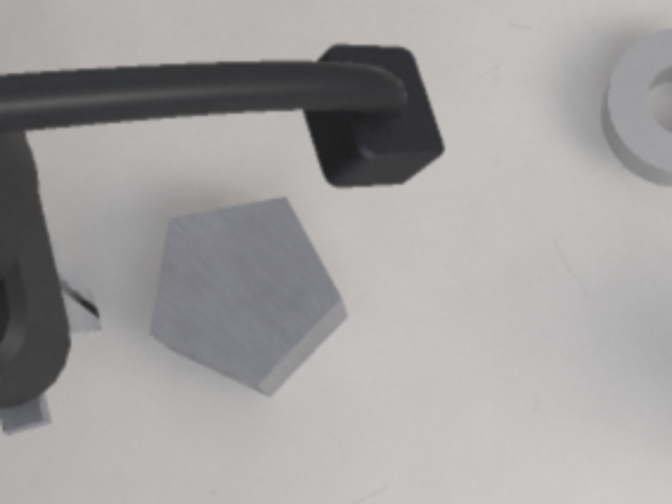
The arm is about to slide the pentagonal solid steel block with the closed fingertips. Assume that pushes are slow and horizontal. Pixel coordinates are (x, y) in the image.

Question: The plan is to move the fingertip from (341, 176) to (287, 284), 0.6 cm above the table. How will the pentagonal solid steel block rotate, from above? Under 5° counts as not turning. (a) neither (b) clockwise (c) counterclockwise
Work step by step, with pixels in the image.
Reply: In the image, it goes mostly down.
The center of mass is at (247, 295). Projected to the push's height, it's at (252, 302).
The push's line passes right of the center of mass.
Pushing down, right of the center of mass, turns it clockwise.
Answer: b
